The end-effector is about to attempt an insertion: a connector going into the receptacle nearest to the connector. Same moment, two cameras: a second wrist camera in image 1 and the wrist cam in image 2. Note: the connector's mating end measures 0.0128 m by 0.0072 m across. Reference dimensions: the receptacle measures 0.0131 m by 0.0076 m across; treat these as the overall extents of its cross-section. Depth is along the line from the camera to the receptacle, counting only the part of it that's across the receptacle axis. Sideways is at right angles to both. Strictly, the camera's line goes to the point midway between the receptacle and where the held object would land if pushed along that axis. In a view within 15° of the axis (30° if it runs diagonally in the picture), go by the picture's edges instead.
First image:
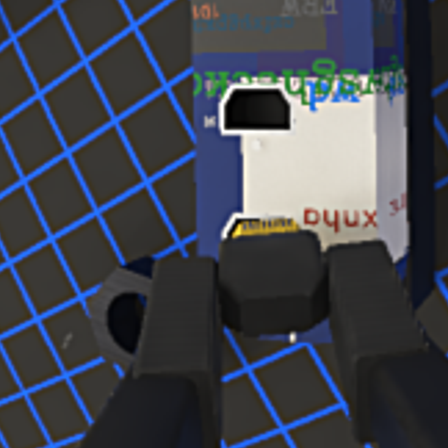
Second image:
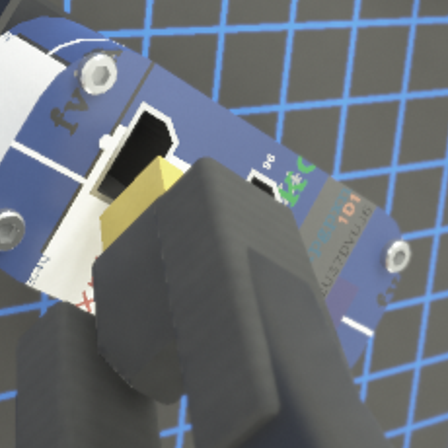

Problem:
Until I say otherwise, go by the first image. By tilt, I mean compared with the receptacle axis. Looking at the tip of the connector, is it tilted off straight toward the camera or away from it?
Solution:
Away
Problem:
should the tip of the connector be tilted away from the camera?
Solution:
no
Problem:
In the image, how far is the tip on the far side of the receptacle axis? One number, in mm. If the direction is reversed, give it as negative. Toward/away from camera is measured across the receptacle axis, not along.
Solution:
-4
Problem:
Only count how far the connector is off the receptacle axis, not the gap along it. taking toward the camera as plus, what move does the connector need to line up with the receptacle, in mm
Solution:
-4 mm
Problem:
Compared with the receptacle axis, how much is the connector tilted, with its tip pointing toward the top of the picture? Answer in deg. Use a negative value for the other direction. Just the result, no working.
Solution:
+22
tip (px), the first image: [267, 238]
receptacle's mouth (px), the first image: [259, 239]
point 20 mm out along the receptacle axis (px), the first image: [208, 263]
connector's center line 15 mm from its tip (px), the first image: [271, 274]
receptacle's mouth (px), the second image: [138, 160]
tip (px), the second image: [148, 197]
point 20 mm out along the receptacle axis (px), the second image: [221, 217]
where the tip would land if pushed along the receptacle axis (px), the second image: [132, 185]
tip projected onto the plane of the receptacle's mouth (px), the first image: [277, 233]
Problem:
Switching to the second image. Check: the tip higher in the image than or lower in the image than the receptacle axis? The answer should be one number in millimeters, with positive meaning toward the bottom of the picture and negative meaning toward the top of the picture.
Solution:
+3
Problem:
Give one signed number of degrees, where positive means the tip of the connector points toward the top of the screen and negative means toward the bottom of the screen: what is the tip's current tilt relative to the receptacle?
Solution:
26
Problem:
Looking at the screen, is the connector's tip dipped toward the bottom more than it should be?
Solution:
No
